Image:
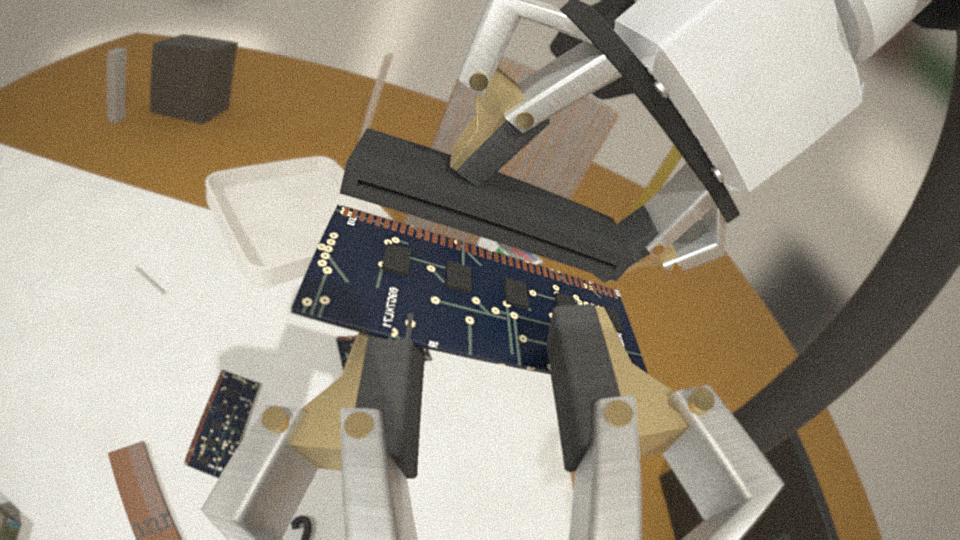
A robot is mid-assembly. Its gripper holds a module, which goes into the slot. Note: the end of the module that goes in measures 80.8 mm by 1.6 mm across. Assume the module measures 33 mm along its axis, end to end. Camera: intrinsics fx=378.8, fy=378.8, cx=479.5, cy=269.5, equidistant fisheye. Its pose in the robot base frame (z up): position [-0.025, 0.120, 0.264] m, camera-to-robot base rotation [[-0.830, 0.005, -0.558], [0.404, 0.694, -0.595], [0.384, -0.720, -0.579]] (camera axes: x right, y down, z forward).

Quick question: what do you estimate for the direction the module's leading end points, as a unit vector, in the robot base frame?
[-0.39, -0.92, 0.04]
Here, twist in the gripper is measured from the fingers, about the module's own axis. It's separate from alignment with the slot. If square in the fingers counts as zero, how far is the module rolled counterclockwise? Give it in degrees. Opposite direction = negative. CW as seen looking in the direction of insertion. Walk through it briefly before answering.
Across its leading end, its midline runs from x=344, y=208 to x=611, y=290
Square in the fingers, that would run from x=347, y=260 to x=635, y=247
So it's rolled about 25° clockwise
Answer: -25
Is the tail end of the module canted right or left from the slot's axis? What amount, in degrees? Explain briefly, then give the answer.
Leading end at x=493, y=253
30 mm back along its center line: x=501, y=350
If it were straight, that would be at x=500, y=350
The difference has a component of 0.2 px right
At about 5.05 px/mm, that's 0.2 / 5.05 = 0.0 mm
Its tail end leans asin(0.0 / 30) = 0° that way
Answer: 0°
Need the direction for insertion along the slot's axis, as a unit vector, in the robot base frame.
[-0.39, -0.92, 0.05]
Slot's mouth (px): x=501, y=227
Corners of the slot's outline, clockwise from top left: x=363, y=180, x=614, y=264, x=610, y=268, x=362, y=187
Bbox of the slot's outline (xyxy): [362, 180, 614, 268]
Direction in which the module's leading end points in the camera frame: [-0.03, -0.67, 0.74]
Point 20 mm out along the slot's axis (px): x=506, y=277
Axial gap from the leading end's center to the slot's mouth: 10.4 mm
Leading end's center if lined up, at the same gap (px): x=503, y=251
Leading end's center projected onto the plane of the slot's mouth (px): x=491, y=228
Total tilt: 0°
